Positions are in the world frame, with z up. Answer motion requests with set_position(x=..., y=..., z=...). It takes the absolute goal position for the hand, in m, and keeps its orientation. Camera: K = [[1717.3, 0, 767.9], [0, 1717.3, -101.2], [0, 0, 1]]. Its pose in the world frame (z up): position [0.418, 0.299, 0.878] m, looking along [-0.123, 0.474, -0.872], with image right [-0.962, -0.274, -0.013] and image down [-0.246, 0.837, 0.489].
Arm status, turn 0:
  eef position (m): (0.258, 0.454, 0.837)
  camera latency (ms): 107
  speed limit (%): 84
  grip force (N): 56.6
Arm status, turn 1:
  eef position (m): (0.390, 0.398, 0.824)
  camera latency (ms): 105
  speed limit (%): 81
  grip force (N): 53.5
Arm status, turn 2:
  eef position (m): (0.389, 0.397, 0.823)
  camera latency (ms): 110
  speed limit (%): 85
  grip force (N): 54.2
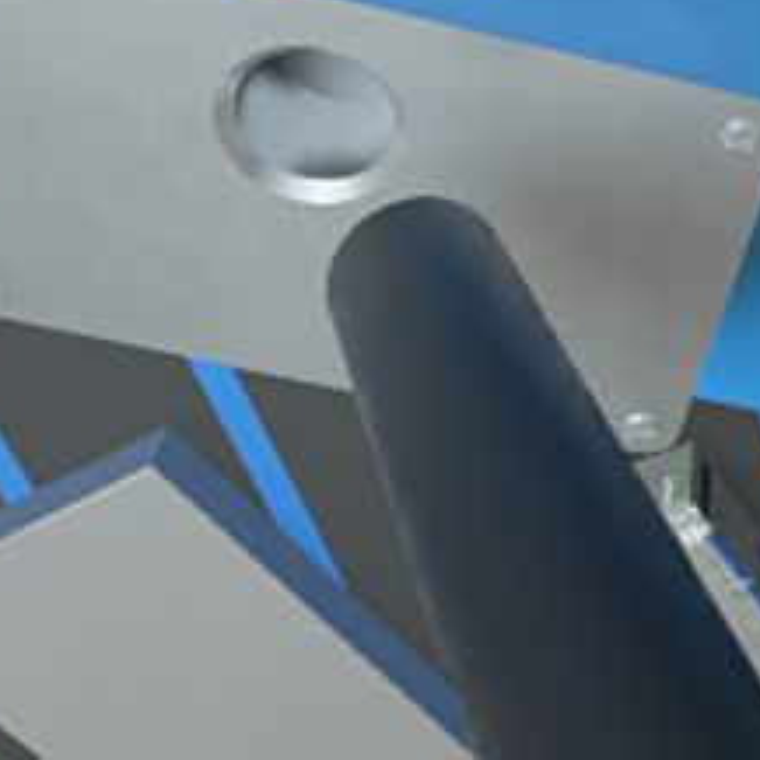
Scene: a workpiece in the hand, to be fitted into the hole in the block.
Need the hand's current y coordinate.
0.397
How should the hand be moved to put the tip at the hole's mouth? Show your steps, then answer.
Now at (0.389, 0.397, 0.823)
Move by (0.018, 0.005, -0.028)
x: 0.389 + 0.018 = 0.407
y: 0.397 + 0.005 = 0.402
z: 0.823 - 0.028 = 0.795
Answer: set_position(x=0.407, y=0.402, z=0.795)
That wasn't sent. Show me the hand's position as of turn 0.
(0.258, 0.454, 0.837)
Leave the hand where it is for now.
set_position(x=0.389, y=0.397, z=0.823)
